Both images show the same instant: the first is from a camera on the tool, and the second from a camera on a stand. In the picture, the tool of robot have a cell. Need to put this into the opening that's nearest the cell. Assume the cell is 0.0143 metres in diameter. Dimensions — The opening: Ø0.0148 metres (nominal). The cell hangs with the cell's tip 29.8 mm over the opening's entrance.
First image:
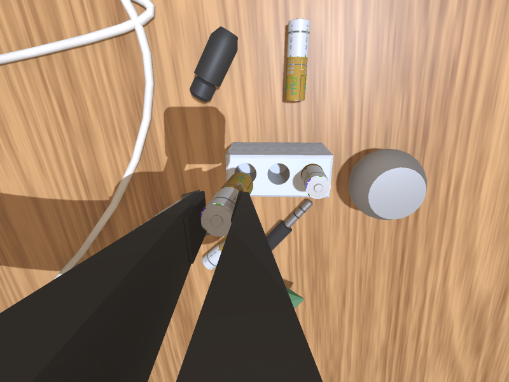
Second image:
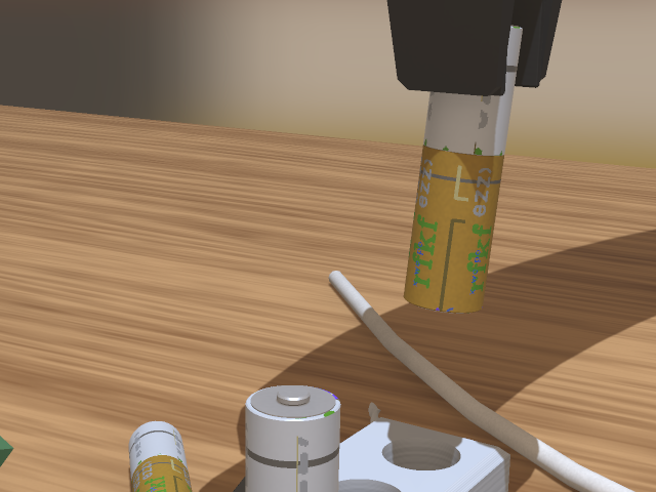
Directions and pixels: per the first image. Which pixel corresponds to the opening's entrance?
(245, 173)
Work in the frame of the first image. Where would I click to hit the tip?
(240, 184)
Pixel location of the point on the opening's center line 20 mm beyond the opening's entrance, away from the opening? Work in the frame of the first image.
(242, 183)
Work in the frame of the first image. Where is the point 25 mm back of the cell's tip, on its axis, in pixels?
(231, 199)
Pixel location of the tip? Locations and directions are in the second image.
(442, 303)
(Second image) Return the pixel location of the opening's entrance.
(421, 453)
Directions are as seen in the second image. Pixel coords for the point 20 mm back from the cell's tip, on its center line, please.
(457, 194)
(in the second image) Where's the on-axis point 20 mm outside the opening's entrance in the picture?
(425, 352)
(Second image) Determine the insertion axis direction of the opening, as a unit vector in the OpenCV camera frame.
[-0.02, 0.97, 0.24]
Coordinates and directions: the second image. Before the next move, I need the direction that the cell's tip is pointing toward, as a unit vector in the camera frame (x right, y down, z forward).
[-0.11, 0.97, 0.20]
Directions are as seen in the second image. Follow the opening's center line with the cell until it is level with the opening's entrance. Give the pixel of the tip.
(435, 457)
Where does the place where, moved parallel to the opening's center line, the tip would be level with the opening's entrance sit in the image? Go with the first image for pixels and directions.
(245, 169)
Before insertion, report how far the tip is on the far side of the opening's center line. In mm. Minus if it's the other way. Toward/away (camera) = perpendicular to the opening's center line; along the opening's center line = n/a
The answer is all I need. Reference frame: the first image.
-3
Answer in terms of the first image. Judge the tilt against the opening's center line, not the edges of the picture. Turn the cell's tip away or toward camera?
toward
